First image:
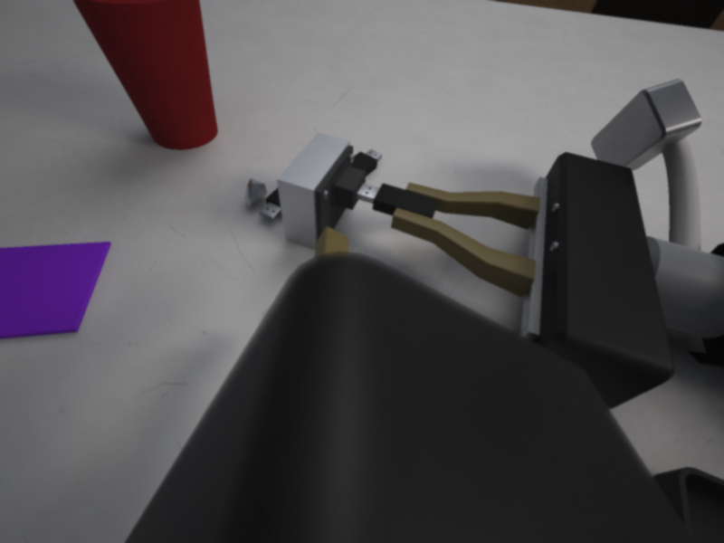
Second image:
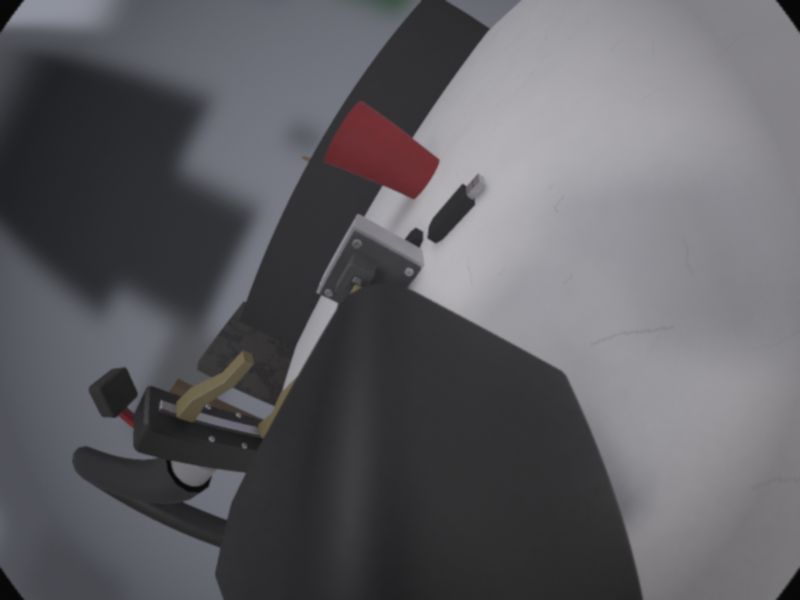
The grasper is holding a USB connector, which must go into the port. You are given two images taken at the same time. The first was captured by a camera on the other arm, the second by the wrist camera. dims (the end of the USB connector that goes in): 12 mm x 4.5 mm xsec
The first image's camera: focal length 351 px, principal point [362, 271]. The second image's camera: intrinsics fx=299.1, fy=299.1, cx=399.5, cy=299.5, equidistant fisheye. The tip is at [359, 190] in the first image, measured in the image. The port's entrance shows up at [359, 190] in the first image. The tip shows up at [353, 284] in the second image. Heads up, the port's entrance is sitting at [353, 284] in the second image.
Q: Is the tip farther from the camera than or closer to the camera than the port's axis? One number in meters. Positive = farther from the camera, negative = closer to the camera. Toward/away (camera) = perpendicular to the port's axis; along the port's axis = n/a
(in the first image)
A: 0.0000
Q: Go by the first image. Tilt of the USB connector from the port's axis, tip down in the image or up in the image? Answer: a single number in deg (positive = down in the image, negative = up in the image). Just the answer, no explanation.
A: 0
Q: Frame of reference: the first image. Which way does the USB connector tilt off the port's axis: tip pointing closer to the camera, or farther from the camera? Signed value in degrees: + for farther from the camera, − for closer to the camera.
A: 0
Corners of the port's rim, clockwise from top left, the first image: [363, 181], [362, 188], [355, 199], [356, 193]
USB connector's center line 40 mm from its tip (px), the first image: [419, 208]
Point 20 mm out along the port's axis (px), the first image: [388, 199]
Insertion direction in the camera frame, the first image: [-0.93, -0.32, 0.16]
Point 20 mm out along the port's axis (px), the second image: [349, 304]
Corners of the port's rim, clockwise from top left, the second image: [354, 274], [362, 278], [352, 293], [345, 290]
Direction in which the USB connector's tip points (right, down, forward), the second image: [0.00, -0.58, 0.82]
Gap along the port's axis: 0.0002 m
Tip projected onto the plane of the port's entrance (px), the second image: [353, 284]
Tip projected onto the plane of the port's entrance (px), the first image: [359, 190]
